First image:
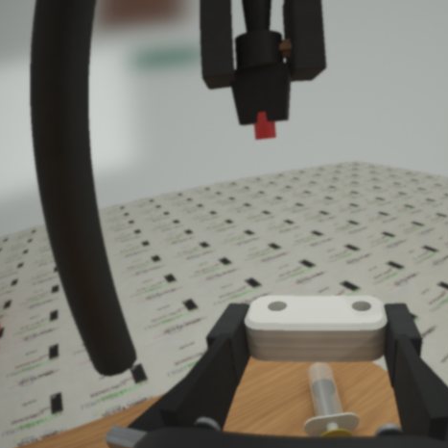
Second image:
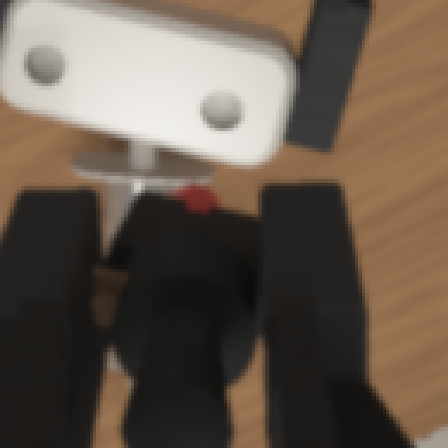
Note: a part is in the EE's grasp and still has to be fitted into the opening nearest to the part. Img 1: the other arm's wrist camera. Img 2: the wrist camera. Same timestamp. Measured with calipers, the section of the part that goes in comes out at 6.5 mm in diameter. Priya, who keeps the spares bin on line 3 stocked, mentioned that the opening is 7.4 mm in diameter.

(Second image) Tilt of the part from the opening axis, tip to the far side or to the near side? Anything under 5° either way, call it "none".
none

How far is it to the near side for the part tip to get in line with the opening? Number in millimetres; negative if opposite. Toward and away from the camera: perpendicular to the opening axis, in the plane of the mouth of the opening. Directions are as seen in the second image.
-5.0

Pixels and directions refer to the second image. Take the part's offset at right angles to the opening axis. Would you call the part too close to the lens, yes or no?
Yes

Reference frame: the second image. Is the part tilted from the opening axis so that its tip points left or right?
left

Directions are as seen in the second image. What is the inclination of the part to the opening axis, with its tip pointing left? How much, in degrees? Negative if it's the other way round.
4
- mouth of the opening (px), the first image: (277, 306)
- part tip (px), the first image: (265, 138)
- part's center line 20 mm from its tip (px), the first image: (260, 74)
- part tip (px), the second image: (194, 206)
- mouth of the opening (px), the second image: (222, 110)
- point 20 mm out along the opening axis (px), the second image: (214, 146)
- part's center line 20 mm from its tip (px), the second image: (188, 282)
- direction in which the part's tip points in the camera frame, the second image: [0.00, -0.21, 0.98]
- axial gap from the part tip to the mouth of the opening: 60.5 mm
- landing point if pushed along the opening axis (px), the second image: (223, 81)
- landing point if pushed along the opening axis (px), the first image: (278, 313)
